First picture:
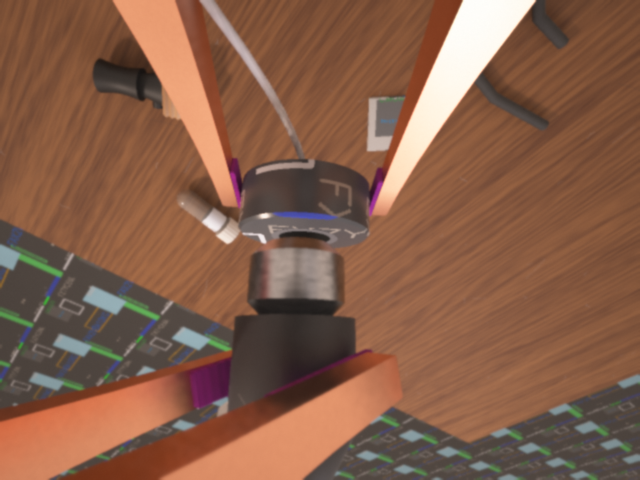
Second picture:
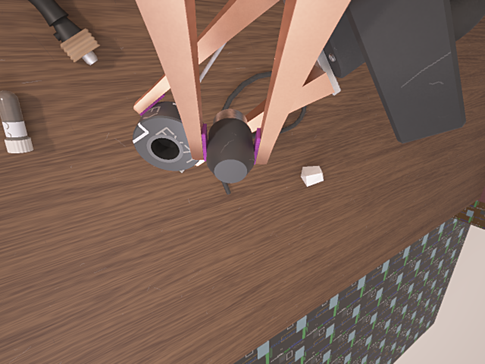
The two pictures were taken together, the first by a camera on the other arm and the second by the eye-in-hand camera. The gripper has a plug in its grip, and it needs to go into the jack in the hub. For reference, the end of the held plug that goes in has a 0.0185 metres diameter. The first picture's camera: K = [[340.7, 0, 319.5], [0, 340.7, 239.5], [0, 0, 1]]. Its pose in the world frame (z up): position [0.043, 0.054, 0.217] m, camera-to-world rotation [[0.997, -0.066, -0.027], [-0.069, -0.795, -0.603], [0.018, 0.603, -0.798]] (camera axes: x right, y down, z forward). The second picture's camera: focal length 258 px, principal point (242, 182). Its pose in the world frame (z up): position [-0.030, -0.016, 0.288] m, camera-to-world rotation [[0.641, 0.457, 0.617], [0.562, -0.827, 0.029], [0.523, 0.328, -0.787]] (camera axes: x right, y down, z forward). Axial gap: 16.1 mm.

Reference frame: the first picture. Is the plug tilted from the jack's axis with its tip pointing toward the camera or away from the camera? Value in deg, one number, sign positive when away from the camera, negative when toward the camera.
2.2
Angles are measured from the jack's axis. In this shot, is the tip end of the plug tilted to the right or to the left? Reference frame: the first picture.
It's tilted to the left.
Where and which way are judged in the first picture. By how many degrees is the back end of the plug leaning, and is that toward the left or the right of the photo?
1.6°, toward the right.
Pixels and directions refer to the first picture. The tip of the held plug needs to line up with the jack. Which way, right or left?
right
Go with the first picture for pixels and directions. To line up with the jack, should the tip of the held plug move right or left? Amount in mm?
1.6 mm right
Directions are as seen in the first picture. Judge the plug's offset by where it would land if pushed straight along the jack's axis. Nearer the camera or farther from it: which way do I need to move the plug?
Farther from it.
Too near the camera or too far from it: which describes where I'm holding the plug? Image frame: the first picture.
Too near the camera.
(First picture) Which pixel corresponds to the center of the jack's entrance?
(304, 237)
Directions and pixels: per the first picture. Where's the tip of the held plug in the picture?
(298, 246)
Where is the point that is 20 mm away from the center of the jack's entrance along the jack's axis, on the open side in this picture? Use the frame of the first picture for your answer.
(301, 291)
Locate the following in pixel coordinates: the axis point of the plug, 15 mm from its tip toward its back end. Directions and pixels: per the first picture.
(295, 323)
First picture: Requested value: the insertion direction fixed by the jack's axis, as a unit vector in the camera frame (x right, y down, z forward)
[0.04, -0.97, 0.24]
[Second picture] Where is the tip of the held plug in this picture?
(230, 121)
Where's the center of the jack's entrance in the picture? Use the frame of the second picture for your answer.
(165, 149)
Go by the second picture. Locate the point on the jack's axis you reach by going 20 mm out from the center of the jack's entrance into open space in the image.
(158, 169)
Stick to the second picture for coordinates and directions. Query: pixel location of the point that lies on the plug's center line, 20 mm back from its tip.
(230, 144)
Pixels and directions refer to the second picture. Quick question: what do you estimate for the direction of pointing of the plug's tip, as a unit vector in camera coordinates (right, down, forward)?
[-0.04, -0.73, 0.69]
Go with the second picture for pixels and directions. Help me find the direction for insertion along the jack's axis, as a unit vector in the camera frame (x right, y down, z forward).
[0.01, -0.72, 0.69]
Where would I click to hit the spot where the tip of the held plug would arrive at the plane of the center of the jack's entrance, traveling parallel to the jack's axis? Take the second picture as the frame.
(231, 105)
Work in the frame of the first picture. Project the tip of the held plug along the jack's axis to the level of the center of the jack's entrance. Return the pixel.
(302, 171)
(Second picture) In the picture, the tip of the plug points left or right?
left
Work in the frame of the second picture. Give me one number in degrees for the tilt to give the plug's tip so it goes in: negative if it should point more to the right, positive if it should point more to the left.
-2.6°
